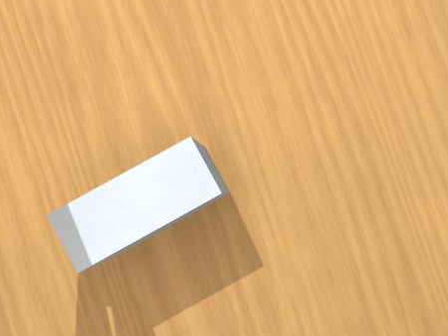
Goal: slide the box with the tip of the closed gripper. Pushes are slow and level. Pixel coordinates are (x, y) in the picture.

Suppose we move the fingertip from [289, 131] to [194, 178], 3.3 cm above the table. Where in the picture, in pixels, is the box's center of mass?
[149, 202]

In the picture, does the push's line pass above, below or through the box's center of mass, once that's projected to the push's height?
Through it

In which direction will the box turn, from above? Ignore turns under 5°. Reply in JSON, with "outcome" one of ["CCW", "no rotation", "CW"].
{"outcome": "no rotation"}
